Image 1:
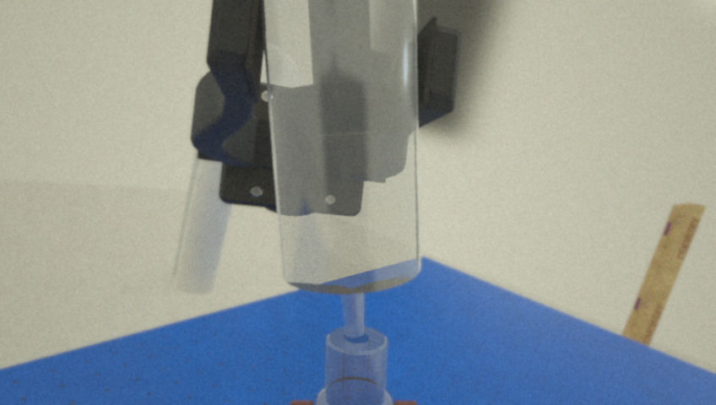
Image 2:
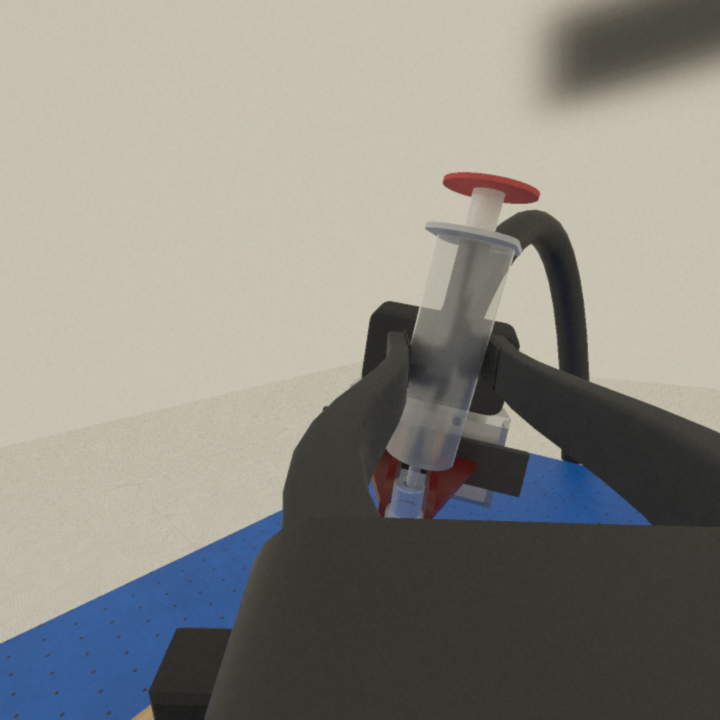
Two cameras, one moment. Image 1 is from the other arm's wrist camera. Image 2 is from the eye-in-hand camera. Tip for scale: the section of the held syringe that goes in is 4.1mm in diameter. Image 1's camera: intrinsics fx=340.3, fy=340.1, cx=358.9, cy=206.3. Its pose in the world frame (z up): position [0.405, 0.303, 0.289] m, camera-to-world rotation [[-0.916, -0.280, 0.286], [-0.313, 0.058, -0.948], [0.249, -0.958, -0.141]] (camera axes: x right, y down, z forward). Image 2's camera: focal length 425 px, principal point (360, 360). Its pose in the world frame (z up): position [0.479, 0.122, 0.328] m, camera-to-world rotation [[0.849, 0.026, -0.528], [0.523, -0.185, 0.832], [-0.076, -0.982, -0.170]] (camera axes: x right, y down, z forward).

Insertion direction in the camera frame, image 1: [-0.04, 1.00, 0.07]
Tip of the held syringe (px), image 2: (410, 485)
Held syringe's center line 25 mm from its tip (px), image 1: (348, 194)
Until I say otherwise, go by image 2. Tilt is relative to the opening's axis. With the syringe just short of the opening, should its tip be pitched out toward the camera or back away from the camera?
Back away from the camera
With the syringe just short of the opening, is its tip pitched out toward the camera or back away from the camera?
Out toward the camera
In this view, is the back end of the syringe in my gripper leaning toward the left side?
No
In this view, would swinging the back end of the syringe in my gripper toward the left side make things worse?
No
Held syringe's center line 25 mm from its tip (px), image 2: (428, 419)
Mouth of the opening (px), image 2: (409, 484)
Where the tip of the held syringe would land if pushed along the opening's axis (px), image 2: (410, 485)
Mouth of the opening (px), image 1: (356, 337)
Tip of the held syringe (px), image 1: (354, 333)
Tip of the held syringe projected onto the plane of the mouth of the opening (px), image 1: (354, 334)
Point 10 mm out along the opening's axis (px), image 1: (359, 282)
